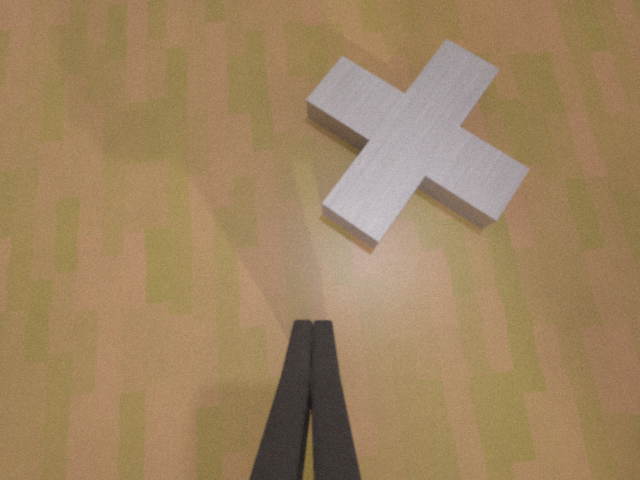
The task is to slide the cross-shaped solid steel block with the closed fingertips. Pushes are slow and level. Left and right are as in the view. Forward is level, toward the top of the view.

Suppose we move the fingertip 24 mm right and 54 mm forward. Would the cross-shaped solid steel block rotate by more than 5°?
No.

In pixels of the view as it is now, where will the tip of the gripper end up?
[372, 204]

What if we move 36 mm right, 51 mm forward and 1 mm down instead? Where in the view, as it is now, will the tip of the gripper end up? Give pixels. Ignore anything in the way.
[402, 210]

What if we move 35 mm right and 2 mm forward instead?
[407, 335]
